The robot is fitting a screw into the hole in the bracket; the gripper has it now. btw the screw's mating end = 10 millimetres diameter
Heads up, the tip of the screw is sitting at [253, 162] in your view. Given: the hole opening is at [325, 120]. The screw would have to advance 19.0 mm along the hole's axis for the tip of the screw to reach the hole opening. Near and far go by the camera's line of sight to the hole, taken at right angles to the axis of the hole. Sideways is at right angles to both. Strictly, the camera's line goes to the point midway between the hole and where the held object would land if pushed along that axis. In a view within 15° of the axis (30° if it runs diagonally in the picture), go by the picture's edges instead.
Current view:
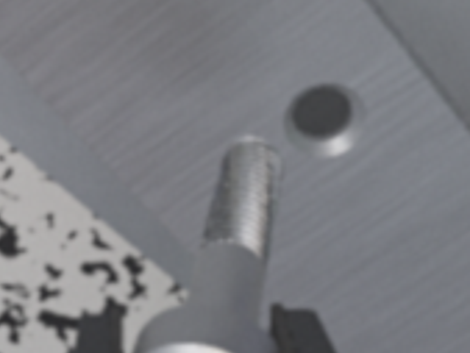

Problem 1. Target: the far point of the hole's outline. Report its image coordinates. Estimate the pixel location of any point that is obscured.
[333, 145]
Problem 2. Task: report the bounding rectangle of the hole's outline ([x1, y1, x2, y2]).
[294, 93, 356, 147]
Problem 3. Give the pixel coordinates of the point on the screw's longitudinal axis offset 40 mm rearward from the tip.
[216, 337]
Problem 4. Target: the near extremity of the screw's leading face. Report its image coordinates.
[244, 136]
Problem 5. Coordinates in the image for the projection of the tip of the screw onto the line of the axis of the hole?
[351, 180]
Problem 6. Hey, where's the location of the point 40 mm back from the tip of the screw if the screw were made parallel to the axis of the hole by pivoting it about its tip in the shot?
[303, 339]
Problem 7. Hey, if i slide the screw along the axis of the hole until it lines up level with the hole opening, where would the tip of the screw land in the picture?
[237, 103]
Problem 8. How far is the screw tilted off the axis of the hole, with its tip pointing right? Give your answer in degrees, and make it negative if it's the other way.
14.8
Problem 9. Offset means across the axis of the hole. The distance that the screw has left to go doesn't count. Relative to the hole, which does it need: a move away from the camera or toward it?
away
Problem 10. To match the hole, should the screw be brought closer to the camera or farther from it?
Farther
